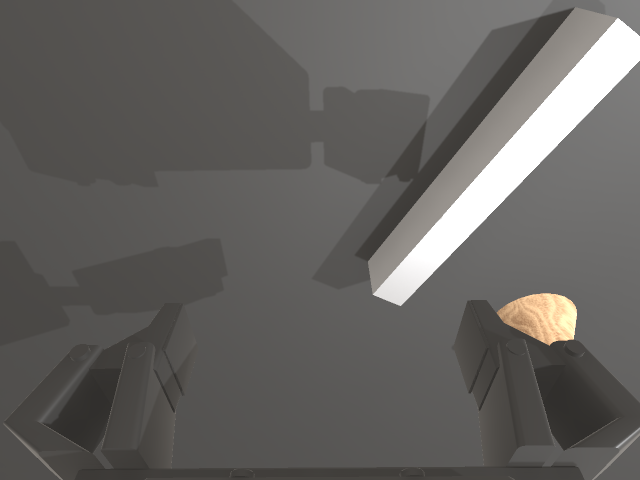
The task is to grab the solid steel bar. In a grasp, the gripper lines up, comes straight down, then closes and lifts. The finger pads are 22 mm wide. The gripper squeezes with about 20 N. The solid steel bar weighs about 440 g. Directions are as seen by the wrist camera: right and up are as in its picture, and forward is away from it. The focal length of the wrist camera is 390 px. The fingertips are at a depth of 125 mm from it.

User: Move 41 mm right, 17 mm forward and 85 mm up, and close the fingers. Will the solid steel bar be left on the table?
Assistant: Yes.

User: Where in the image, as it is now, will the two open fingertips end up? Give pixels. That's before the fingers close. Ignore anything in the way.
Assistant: [318, 84] and [555, 80]

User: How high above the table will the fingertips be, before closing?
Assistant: 13 mm

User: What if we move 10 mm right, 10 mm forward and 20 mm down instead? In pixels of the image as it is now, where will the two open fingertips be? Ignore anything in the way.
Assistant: [229, 378] and [479, 376]

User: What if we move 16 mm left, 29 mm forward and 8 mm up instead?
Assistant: [176, 291] and [394, 289]
